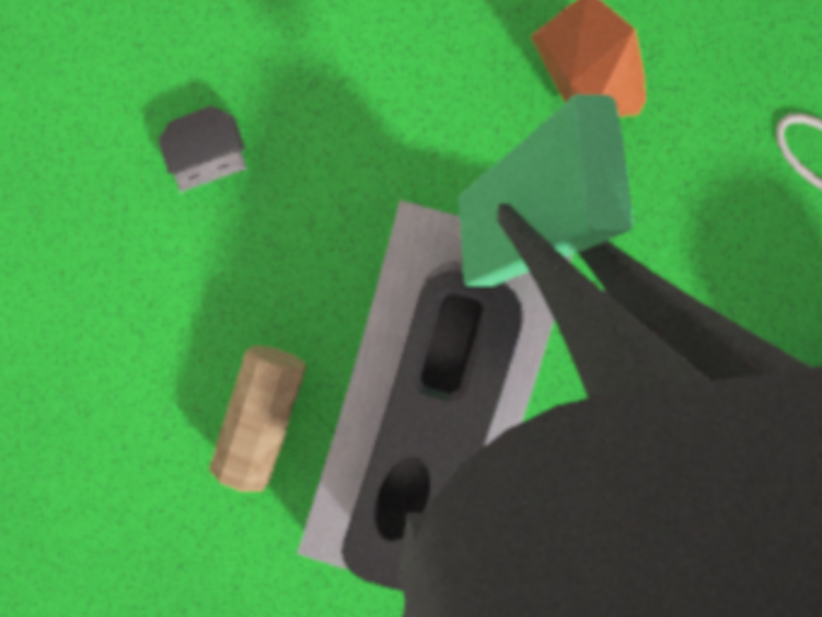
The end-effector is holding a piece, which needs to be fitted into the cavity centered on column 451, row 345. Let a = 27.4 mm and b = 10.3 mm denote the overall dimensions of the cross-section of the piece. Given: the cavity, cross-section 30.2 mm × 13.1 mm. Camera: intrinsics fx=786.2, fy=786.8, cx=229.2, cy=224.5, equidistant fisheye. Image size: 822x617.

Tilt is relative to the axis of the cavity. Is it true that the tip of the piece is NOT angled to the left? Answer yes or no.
no
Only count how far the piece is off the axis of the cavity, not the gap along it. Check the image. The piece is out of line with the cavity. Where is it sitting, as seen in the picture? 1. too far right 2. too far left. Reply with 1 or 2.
1
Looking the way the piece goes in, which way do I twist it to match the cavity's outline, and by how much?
Clockwise, 17°
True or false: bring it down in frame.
True
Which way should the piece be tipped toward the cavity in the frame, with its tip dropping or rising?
rising
